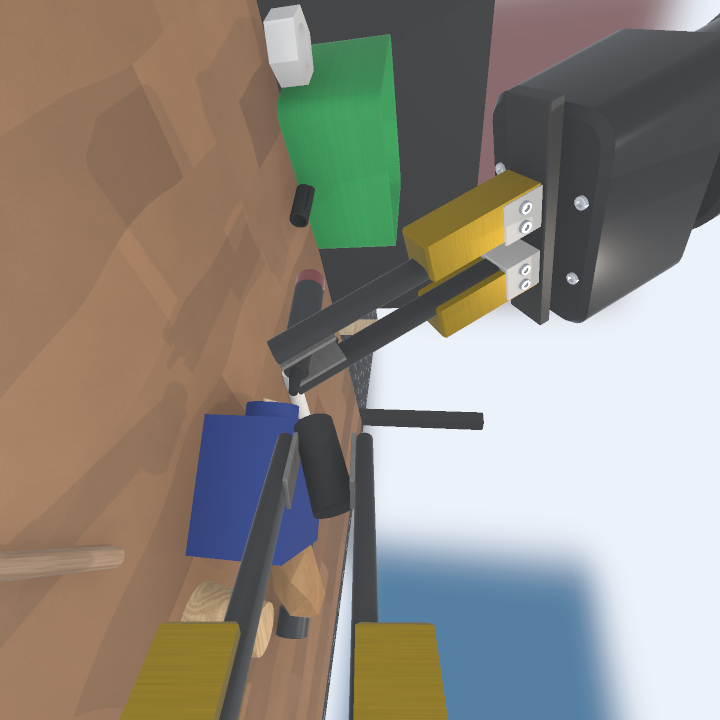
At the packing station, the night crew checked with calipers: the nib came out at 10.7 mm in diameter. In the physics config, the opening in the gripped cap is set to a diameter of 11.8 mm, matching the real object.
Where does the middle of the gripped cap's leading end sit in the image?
[313, 423]
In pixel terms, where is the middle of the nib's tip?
[293, 393]
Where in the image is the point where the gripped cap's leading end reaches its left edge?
[293, 427]
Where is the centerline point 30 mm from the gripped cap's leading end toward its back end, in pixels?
[333, 503]
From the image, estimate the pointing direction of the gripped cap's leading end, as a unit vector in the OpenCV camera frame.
[-0.29, -0.78, 0.56]
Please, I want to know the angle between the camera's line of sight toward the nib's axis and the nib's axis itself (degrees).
51°
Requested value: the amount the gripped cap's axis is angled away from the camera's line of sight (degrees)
63°
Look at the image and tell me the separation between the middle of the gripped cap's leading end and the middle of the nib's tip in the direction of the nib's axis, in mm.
6.0 mm
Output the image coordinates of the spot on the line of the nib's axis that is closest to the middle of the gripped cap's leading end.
[291, 406]
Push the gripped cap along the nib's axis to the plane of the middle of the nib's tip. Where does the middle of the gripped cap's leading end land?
[314, 410]
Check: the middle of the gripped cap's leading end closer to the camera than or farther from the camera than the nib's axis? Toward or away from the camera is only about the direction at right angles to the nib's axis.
Farther
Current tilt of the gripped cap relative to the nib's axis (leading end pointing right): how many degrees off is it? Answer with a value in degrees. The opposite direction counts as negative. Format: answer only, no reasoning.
-18
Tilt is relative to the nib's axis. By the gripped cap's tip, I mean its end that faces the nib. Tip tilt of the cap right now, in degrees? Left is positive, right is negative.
+18°
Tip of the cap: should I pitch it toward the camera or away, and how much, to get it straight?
Away, 6°
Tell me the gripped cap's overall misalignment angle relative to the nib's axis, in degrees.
19°
